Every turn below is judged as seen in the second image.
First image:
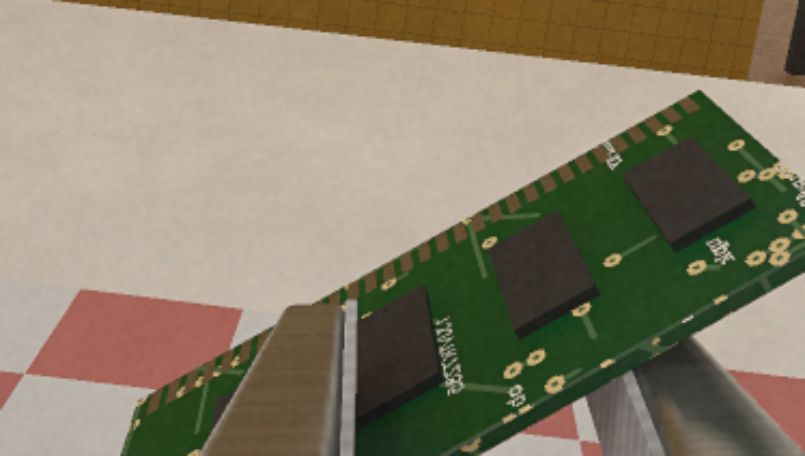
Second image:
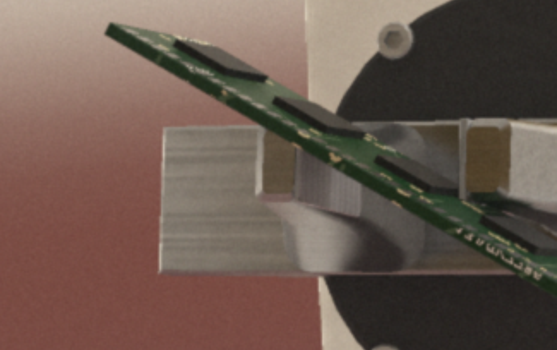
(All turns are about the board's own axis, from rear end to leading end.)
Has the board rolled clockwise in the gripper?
yes

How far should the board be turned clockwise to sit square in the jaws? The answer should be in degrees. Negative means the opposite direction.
-30
